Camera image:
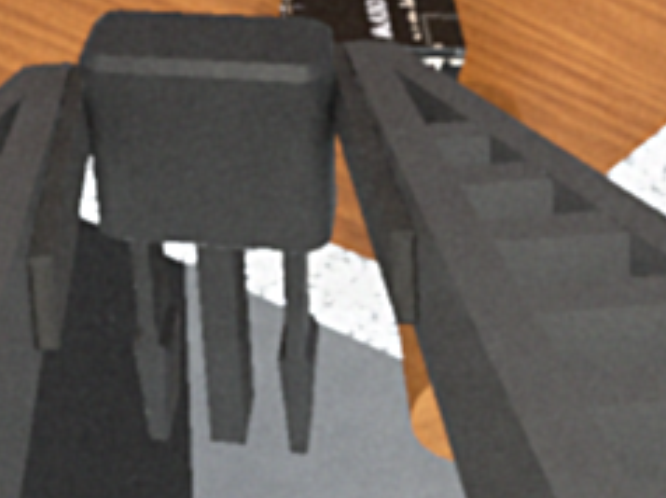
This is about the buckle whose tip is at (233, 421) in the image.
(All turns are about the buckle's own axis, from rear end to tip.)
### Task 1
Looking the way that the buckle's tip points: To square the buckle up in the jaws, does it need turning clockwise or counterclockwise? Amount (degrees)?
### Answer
counterclockwise, 12 degrees
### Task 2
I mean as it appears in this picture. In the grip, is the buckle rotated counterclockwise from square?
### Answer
no
